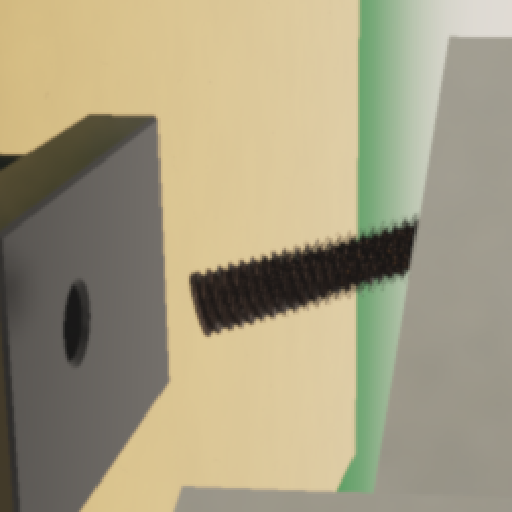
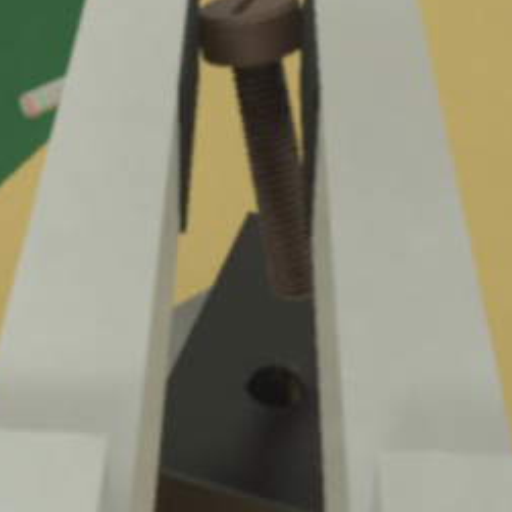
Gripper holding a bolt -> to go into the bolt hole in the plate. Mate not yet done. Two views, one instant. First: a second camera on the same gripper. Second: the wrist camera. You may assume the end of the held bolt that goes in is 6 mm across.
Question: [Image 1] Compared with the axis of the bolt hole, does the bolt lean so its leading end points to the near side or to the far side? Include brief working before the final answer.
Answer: If it were straight, the bolt would be seen about 77° from end-on
It's seen about 82° from end-on
Its rear end leans 82 - 77 = 5° to the far side, so its leading end points to the near side
Answer: Near side

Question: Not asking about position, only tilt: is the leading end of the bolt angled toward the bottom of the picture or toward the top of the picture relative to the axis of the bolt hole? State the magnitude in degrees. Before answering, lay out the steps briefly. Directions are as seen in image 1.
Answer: Leading end at (198,305)
10 mm back along its center line: (310,274)
If it were straight, that would be at (313,308)
The difference has a component of 33.9 px toward the top of the picture
At about 11.72 px/mm, that's 33.9 / 11.72 = 2.9 mm
Its rear end leans asin(2.9 / 10) = 17° that way, so its leading end points toward the bottom of the picture
Answer: Down, 17°

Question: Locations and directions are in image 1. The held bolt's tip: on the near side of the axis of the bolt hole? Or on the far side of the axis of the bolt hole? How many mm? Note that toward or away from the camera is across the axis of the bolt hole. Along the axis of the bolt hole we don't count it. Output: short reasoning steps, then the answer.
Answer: Image 1: leading end at (198,305), bolt hole at (77,323)
Image 2: leading end at (297,287), bolt hole at (275,382)
Let g be the gap along the axis, d the offset away from image 1's camera, and s the offset downward in image 1
s ≈ -1.7 mm
In image 1 it looks 10.0 mm out along the axis: 0.95 g + 0.3 d = 10.0
In image 2 it looks 2.1 mm across the axis (right is positive): 0.54 d + 0.84 s = 2.1
Solving: g = 8.5 mm, d = 6.5 mm
Answer: Far side, 6.5 mm
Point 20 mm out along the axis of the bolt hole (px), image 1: (319,329)
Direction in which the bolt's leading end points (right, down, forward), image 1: [-0.96, 0.26, -0.02]
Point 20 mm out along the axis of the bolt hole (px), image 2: (281,245)
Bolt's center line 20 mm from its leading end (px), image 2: (268,125)
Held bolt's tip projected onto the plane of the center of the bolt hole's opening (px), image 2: (295,342)
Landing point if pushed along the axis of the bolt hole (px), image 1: (101,303)

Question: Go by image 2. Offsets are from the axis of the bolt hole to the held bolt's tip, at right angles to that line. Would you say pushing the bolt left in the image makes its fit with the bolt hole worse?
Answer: No
